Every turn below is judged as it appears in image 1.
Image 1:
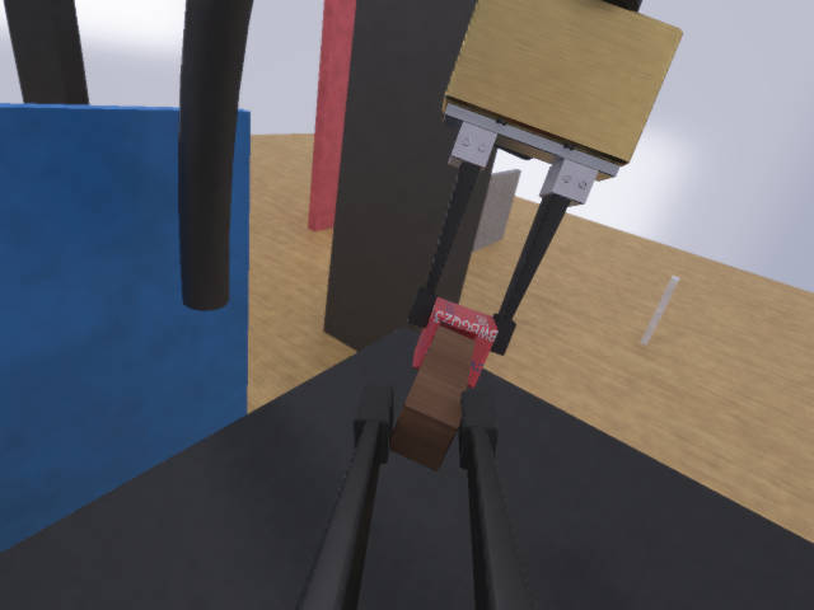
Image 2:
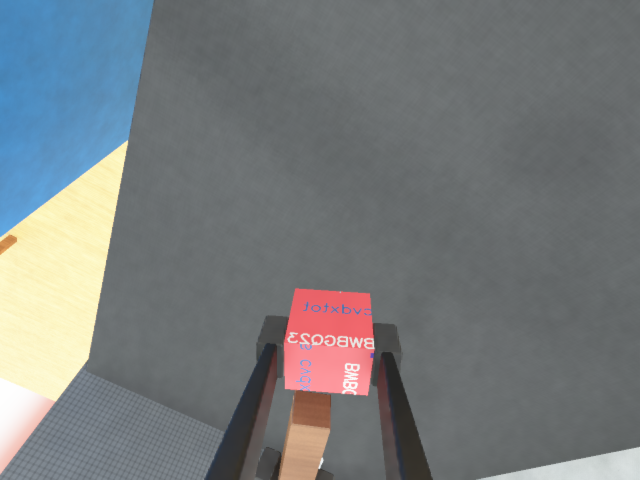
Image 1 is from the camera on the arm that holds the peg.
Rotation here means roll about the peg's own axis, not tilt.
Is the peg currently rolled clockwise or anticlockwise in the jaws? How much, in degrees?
19° clockwise
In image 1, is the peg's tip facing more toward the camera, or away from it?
Away
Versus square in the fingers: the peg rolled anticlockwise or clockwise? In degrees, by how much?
19° clockwise
